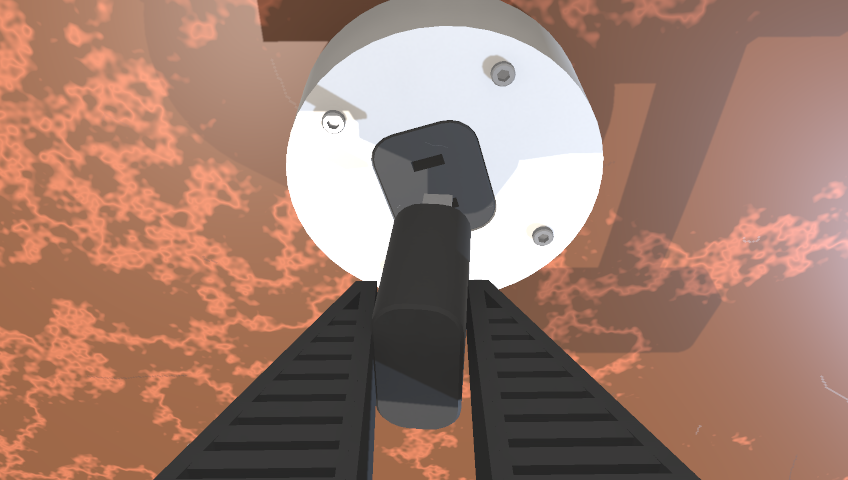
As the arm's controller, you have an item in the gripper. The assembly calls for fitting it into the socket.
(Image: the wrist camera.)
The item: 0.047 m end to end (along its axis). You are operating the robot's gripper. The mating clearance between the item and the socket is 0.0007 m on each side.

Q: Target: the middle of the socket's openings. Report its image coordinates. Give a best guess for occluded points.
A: (435, 184)

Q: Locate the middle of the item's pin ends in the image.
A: (438, 219)

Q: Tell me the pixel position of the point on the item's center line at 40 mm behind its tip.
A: (421, 344)

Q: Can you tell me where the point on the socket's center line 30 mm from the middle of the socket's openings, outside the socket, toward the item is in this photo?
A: (438, 262)

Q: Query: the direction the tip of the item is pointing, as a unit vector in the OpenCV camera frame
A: [0.09, -0.59, 0.80]

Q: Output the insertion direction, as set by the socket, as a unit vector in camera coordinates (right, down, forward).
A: [-0.01, -0.60, 0.80]

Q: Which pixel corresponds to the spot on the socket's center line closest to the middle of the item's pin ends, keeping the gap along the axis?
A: (436, 215)

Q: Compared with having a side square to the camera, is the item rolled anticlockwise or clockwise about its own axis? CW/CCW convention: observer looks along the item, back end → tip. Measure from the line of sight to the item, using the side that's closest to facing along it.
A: anticlockwise

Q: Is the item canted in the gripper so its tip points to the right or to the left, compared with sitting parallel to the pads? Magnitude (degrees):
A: right, 5.9°

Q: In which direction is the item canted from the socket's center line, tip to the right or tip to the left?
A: right

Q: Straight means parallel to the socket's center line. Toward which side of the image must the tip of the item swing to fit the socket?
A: Left

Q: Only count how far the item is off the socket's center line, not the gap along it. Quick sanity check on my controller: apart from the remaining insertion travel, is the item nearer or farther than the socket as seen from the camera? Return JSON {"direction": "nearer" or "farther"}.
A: {"direction": "farther"}

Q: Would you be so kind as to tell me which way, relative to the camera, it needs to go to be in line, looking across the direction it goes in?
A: Toward the camera

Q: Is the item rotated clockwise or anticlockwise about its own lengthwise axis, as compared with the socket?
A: clockwise

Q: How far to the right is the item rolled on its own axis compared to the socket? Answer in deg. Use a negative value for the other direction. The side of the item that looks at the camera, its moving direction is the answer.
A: 16.4

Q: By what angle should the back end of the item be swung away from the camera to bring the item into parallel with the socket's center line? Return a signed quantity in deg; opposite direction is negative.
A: 1.1

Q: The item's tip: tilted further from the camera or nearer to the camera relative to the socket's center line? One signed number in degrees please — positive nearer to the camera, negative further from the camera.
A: -1.1
